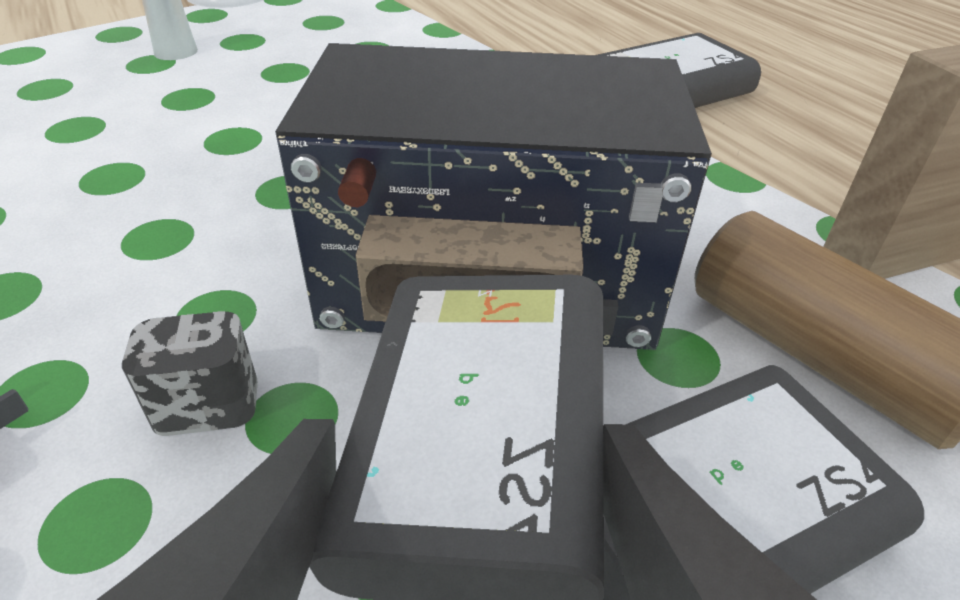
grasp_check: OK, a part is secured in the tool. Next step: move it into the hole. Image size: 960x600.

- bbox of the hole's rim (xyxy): [365, 264, 571, 327]
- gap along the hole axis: 3 mm
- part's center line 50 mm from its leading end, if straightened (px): x=482, y=525
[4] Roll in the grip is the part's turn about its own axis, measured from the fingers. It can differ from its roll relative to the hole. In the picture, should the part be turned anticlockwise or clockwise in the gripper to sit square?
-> clockwise
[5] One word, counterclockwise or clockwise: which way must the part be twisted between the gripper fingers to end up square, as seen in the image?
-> clockwise
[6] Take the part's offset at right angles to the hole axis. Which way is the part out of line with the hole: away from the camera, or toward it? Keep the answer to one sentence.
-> It is out of line toward the camera.
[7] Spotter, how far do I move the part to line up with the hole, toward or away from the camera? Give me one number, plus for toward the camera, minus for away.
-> -3 mm
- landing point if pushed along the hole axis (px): x=498, y=290
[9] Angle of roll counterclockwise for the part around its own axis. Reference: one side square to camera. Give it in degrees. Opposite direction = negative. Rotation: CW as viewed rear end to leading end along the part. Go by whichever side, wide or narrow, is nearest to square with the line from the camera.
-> 13.1
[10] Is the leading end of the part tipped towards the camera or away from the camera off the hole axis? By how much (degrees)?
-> towards, 1.5°
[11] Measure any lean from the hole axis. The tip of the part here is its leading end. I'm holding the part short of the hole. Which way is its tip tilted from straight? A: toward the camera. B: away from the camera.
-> A
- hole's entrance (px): x=468, y=296
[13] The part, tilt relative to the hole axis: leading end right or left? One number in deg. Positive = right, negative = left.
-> 3.6
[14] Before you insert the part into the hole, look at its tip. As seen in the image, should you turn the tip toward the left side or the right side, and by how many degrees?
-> The left side, 3.6 degrees
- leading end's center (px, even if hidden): x=497, y=300
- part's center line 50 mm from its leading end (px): x=460, y=527
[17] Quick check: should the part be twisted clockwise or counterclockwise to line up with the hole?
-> clockwise
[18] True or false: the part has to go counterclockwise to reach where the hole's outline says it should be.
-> False.
